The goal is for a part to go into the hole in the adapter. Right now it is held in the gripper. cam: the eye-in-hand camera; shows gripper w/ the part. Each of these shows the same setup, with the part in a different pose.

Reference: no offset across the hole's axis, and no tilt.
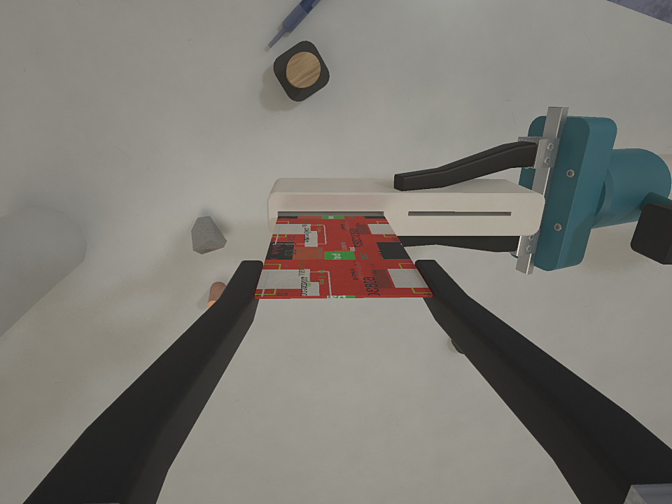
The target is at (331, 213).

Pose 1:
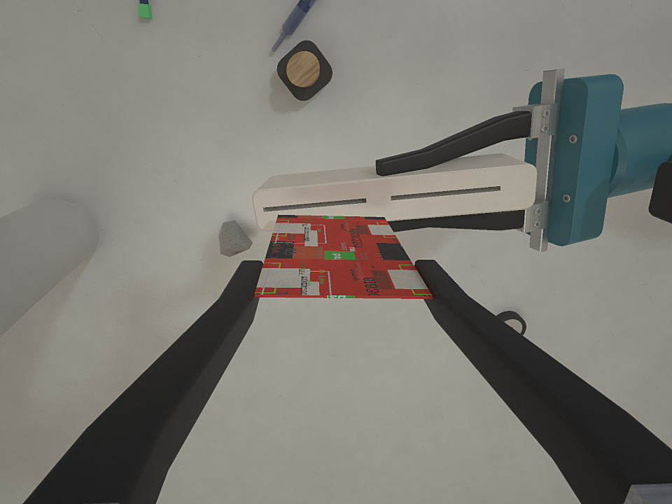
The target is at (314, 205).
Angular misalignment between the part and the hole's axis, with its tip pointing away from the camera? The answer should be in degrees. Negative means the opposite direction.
2

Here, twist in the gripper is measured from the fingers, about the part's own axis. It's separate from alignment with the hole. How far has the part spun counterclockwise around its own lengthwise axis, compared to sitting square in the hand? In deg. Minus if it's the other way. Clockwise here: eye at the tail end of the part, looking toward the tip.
-1

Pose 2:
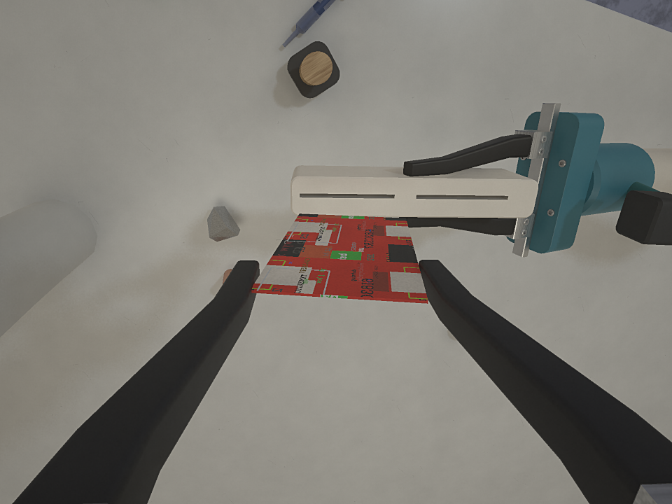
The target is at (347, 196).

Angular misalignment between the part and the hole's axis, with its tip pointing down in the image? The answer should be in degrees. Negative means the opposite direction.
0

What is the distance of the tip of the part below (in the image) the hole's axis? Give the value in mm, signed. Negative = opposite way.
2.8

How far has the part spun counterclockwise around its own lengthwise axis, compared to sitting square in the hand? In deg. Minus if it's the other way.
0

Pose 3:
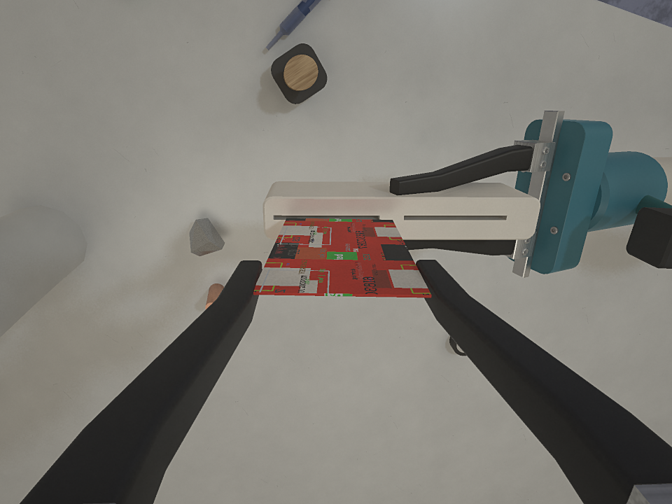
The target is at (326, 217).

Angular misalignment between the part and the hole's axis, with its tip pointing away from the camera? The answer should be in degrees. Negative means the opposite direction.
2

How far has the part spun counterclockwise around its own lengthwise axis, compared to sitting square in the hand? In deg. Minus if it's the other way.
0

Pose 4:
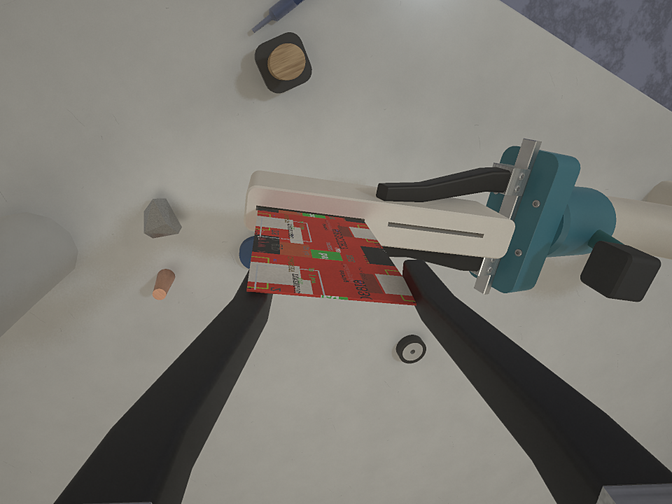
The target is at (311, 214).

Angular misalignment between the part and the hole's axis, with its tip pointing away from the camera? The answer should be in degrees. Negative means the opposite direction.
0

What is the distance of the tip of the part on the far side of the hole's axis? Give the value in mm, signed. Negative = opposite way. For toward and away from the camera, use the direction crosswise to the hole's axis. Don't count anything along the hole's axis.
0.1

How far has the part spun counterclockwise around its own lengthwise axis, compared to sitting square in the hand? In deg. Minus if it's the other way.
-9

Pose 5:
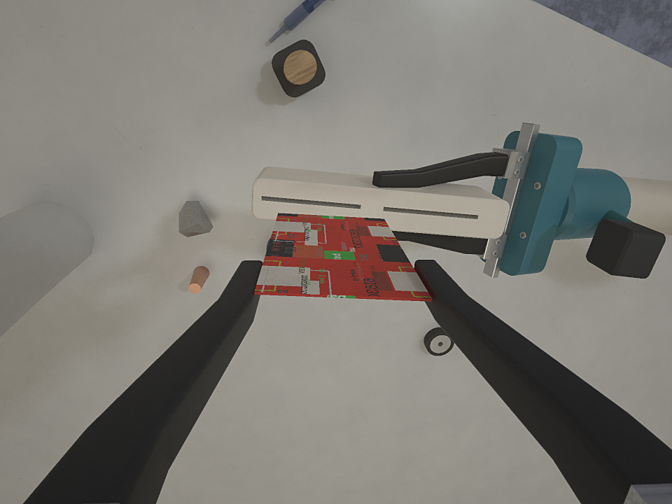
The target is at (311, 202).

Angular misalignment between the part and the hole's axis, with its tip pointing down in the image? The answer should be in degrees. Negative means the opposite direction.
0

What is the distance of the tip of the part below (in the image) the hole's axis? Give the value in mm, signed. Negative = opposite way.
1.9

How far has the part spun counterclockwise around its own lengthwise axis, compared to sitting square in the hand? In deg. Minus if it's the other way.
-3

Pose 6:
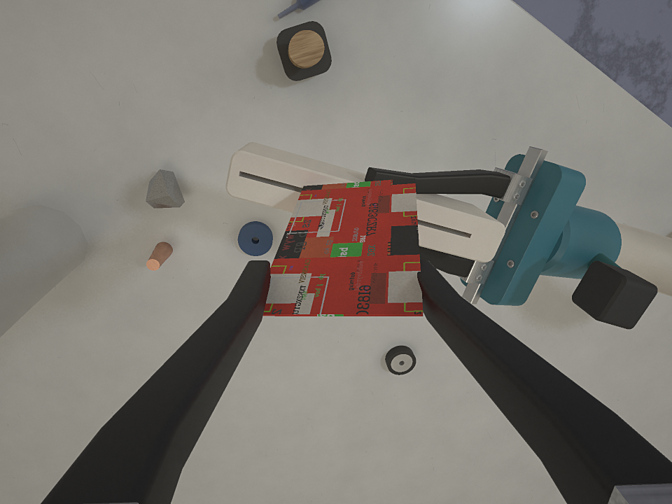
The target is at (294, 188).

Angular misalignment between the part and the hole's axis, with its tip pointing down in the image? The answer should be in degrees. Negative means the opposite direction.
-17

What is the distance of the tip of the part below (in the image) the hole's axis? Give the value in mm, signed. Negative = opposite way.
-3.8

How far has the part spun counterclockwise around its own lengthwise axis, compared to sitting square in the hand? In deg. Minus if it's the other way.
10

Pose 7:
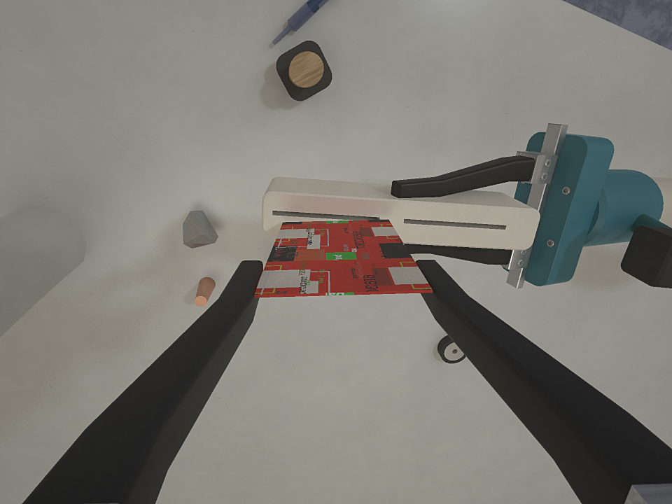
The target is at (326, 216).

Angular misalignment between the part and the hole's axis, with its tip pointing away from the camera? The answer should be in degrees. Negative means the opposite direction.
3

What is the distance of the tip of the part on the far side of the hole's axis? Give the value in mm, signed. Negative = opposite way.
2.6

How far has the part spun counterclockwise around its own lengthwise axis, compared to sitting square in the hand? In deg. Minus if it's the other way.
2
